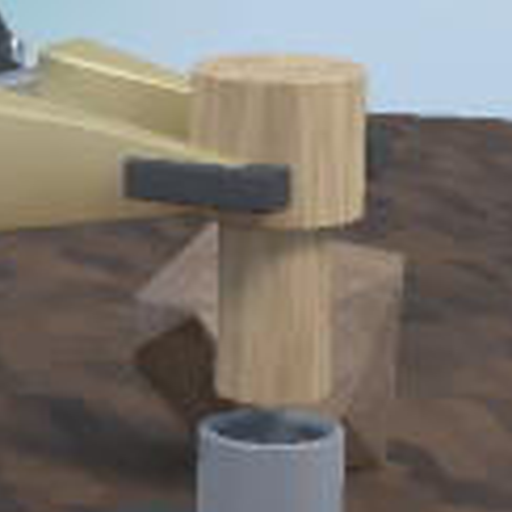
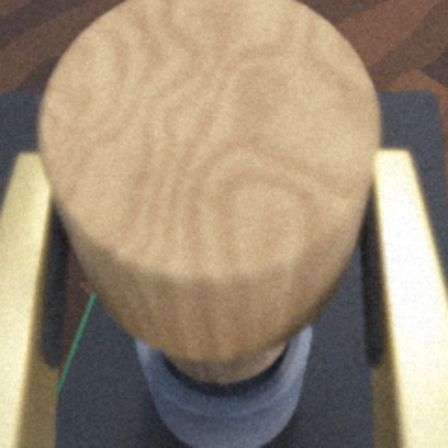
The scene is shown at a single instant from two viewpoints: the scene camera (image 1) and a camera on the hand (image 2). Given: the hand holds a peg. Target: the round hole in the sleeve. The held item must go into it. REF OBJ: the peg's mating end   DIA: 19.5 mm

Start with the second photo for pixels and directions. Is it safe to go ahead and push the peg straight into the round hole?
Yes. It's lined up and straight, so push it straight in.
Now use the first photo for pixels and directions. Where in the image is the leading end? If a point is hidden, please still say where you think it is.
(272, 390)
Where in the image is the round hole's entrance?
(271, 427)
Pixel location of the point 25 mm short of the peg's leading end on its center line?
(275, 249)
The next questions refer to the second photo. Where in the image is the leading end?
(222, 313)
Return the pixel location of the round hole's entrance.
(223, 326)
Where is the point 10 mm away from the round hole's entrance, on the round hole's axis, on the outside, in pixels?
(221, 305)
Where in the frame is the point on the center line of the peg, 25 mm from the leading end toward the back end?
(217, 248)
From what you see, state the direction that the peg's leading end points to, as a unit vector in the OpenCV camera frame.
[0.00, 0.44, 0.90]
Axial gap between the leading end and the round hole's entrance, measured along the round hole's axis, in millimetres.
6.7 mm
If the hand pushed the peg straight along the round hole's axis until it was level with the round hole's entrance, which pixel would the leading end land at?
(223, 327)
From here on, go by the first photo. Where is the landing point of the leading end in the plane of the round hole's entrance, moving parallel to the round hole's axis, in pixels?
(271, 427)
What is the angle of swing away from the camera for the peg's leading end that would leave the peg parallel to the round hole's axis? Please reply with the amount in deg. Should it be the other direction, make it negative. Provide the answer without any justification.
0
